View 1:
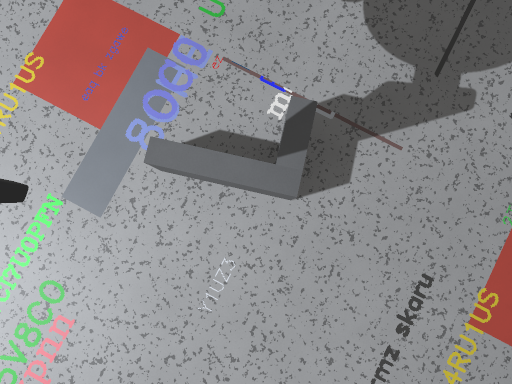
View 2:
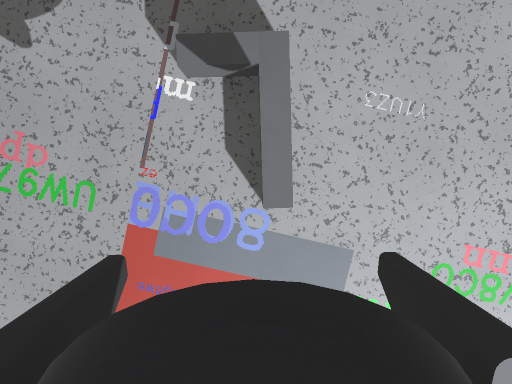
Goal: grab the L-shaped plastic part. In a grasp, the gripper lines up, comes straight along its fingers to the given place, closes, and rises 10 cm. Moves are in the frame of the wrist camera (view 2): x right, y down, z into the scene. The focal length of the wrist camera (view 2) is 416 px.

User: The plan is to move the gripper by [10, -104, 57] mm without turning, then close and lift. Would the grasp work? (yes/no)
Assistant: no

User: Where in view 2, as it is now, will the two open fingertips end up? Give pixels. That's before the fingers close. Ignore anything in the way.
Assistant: [186, 20] and [363, 19]
